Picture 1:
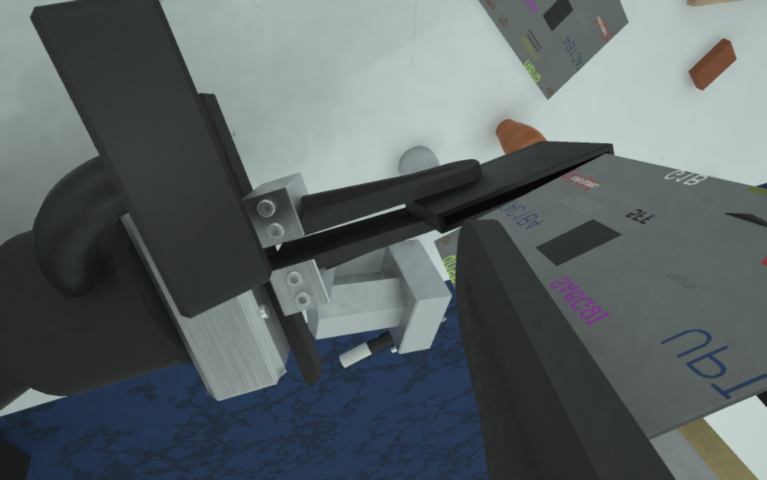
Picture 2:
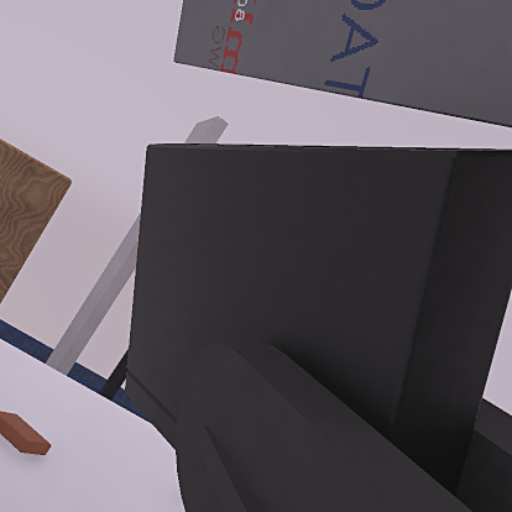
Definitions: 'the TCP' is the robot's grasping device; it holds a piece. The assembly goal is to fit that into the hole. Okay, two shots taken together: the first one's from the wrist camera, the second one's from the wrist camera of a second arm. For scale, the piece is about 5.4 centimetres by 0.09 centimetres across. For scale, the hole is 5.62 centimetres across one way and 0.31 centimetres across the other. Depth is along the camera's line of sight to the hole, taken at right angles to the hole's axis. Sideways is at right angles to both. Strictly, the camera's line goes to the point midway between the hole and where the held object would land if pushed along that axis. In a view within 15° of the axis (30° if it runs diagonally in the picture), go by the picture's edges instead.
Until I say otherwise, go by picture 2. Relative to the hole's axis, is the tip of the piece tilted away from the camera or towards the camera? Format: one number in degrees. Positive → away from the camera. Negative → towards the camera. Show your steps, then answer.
If it were straight, the piece would be seen about 93° from end-on
It's seen about 83° from end-on
Its back end leans 93 - 83 = 10° towards the camera, so its tip points away from the camera
Answer: 10

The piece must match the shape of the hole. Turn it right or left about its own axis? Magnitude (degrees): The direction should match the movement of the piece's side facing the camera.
9° left

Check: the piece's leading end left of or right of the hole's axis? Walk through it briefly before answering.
Tip at [319, 90], hole at [272, 145]
Gap along the axis ≈ 5.2 mm
Pushed straight in, it lands at [310, 146]
Its miss has a component of 38.3 px right
Scale that way ≈ 10.84 px/mm
Offset = 38.3 / 10.84 = 3.5 mm
Answer: Right

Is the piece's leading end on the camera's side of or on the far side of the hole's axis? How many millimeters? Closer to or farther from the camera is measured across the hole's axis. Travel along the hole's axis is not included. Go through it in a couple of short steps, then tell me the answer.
Picture 2: tip at [319, 90], hole at [272, 145]
Picture 1: tip at [517, 199], hole at [528, 188]
Let g be the gap along the axis, d the offset away from picture 2's camera, and s the offset to the right in picture 2
s ≈ 3.5 mm
In picture 2 it looks 5.1 mm out along the axis: 1.0 g + 0.02 d = 5.1
In picture 1 it looks -2.0 mm out along the axis: 0.51 g + 0.86 d + 0.06 s = -2.0
Solving: g = 5.2 mm, d = -5.7 mm
Answer: 5.7 mm to the camera's side

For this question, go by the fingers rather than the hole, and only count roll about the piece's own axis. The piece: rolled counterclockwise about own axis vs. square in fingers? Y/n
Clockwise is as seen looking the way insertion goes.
Yes

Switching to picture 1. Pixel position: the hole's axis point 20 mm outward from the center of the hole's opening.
[569, 197]

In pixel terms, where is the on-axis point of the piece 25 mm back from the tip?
[551, 222]

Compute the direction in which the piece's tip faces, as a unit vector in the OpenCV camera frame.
[-0.03, -0.30, 0.95]

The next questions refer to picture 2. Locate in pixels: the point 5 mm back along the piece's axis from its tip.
[334, 32]

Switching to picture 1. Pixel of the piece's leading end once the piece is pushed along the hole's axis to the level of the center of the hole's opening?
[509, 197]
